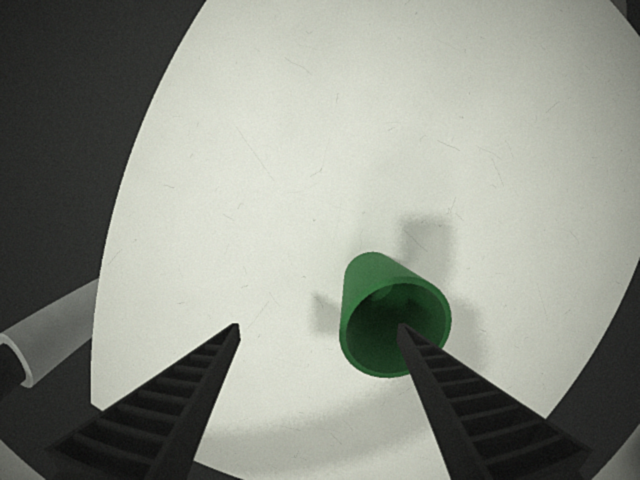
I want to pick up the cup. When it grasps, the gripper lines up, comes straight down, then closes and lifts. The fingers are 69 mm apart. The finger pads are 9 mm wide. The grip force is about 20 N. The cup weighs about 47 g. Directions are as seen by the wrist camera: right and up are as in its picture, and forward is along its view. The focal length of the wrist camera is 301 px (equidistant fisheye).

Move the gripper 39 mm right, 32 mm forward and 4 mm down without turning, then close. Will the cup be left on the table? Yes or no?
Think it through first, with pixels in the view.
Open fingertips: (328, 322) and (448, 317)
Their height above the table: 78 mm
Way in: clear.
The fingers overlap it by 9 mm from their tips.
Width at the pads: 61 mm
Once gripped, the pads press on it head-on.
Weight: about 47 g
Center of mass: (381, 299), 2 mm horizontally from the middle of where it's gripped
The pads can hold that.
Answer: No
